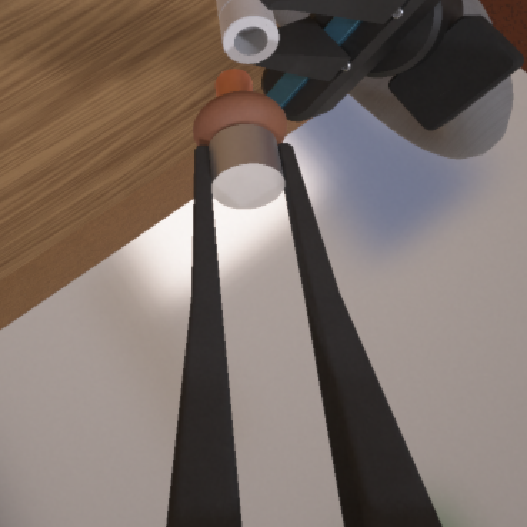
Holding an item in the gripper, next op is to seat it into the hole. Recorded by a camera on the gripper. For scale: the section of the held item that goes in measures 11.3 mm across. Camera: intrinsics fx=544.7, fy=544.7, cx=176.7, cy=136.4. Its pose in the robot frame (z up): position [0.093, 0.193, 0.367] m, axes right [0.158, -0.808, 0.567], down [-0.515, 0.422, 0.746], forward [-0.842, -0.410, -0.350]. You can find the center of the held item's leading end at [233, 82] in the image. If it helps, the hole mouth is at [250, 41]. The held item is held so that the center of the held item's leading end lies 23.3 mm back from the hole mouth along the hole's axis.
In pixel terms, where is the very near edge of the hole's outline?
[248, 26]
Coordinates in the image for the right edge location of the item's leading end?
[250, 79]
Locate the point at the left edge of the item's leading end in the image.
[216, 85]
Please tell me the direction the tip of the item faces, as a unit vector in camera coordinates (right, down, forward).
[-0.02, -0.72, 0.69]
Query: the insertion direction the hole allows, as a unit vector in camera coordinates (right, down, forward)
[-0.02, -0.68, 0.74]
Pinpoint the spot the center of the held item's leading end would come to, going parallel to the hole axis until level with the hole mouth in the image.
[226, 40]
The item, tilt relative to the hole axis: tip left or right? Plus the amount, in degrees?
1° right
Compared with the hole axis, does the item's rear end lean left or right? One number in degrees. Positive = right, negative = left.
-1
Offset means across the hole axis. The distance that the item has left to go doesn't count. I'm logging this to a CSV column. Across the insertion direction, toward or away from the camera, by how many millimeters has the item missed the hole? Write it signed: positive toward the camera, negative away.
2
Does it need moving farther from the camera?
Yes.
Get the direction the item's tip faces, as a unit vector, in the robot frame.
[-0.21, -0.57, -0.79]
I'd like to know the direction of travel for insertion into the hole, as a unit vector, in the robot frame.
[-0.27, -0.57, -0.78]
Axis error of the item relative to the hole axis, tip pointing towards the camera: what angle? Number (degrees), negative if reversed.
4
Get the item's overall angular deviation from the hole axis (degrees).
4
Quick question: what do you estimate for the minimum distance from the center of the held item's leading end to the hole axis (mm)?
8
